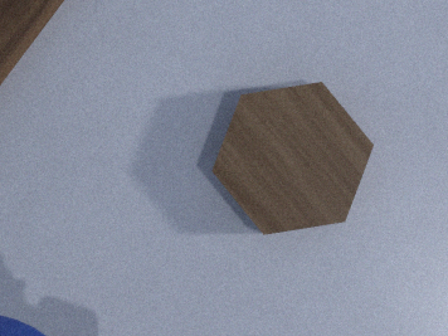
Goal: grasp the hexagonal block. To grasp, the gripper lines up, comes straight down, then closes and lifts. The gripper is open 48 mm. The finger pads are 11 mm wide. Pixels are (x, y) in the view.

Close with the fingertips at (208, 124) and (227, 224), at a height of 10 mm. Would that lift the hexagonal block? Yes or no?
No
